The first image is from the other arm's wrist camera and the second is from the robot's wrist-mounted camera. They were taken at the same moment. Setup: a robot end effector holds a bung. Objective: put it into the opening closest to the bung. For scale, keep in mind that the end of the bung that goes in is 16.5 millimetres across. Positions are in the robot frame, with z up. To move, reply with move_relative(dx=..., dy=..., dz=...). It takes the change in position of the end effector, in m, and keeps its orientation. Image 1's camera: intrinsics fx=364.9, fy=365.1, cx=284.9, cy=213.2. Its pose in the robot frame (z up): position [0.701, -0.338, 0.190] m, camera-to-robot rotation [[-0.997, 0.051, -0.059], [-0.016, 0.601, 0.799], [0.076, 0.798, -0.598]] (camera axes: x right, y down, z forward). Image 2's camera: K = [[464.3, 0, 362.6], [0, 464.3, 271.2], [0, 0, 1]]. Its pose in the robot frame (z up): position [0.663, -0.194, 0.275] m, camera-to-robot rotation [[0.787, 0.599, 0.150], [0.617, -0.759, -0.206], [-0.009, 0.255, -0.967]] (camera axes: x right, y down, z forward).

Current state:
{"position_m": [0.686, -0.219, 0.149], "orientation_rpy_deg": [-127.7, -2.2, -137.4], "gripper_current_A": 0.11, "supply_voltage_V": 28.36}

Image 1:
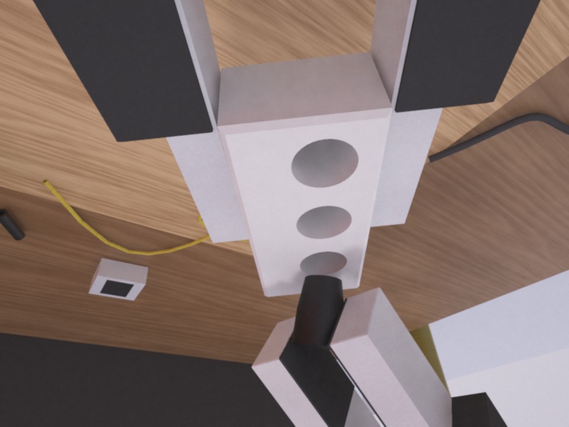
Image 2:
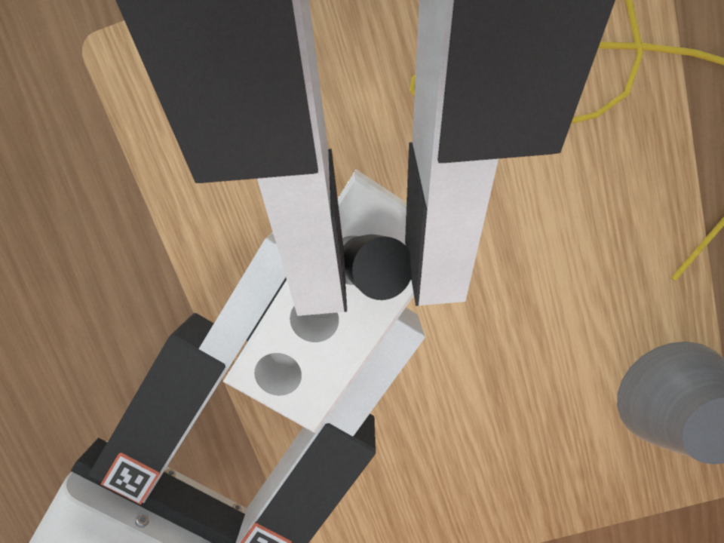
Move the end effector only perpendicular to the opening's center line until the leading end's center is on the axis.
move_relative(dx=0.000, dy=-0.003, dz=0.000)
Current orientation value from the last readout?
[-127.7, -2.2, -137.4]
